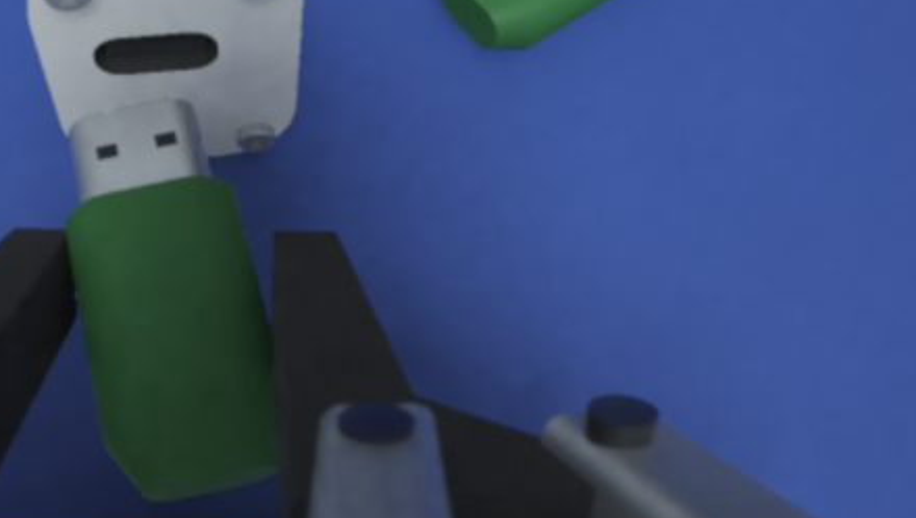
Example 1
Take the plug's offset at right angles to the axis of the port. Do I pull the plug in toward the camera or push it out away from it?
Pull it in toward the camera, 1.1 mm.
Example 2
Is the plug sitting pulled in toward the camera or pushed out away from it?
Pushed out away from the camera, 1.1 mm.
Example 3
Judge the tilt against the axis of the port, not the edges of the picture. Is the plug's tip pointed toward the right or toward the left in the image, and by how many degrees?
Toward the left, 8°
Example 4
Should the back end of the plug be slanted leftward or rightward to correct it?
It should be slanted leftward.
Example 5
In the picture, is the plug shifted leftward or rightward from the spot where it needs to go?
It's shifted leftward.
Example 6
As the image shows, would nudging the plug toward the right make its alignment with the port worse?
No
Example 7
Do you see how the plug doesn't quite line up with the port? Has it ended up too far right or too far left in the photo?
It's ended up too far left.
